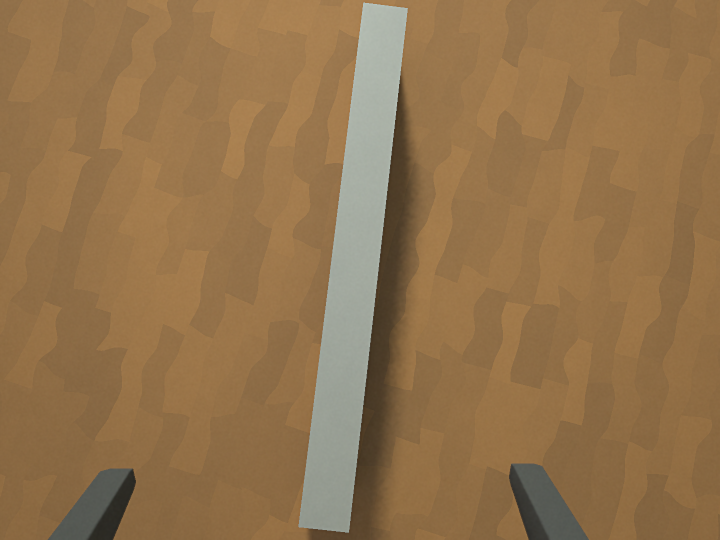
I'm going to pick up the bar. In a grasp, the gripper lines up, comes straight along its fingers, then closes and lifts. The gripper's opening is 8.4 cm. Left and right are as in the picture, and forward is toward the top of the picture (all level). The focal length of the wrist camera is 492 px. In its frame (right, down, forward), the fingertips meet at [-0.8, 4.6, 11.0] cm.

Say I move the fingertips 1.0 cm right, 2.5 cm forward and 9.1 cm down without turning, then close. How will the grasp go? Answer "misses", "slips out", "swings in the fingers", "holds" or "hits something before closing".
holds
